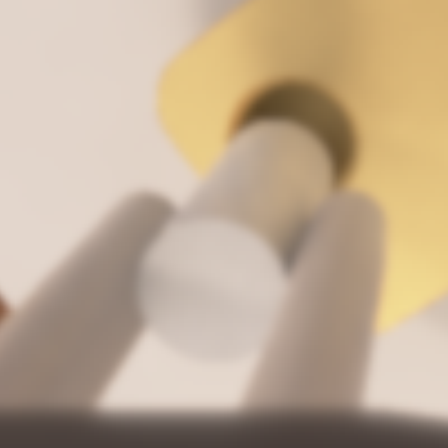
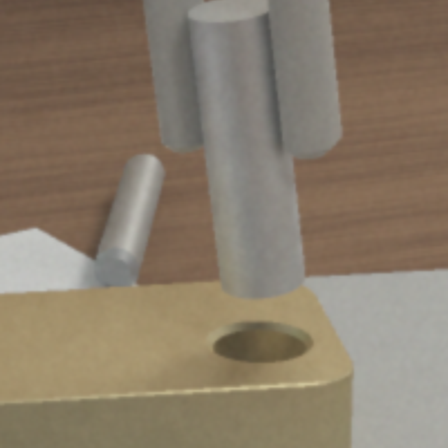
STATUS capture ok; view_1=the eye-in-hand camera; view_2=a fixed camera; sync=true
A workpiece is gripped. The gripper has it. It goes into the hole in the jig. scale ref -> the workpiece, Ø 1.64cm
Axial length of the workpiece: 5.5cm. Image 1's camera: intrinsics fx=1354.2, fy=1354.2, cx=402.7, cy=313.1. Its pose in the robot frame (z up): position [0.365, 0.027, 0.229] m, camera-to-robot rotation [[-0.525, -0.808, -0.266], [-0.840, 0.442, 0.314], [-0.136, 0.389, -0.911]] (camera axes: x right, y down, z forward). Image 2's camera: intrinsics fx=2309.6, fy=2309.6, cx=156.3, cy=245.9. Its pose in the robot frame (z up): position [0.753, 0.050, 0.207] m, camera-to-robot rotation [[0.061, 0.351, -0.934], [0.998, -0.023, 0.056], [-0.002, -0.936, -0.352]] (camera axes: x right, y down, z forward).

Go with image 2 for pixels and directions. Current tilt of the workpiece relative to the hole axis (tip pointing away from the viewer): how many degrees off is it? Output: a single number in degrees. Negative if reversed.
1

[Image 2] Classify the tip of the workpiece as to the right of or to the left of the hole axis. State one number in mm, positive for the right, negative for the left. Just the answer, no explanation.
1

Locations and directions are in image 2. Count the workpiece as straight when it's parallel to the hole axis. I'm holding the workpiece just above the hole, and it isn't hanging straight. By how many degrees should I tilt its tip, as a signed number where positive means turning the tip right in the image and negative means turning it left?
-7°
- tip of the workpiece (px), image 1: (276,175)
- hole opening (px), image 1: (293,144)
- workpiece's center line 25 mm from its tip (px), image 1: (252,220)
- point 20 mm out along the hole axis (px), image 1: (263,183)
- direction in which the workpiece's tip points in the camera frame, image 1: [0.04, -0.32, 0.95]
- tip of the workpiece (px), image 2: (263,281)
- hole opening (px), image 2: (259,341)
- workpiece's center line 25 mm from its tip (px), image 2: (249,161)
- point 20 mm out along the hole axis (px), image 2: (260,245)
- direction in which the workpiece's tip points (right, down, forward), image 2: [0.12, 0.92, 0.36]
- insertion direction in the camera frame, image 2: [0.00, 0.94, 0.35]
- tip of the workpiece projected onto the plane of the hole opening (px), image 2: (262,339)
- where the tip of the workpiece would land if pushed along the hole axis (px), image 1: (294,152)

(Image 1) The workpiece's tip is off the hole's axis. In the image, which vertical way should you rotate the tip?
Up

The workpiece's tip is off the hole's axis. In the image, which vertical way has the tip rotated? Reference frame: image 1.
Down
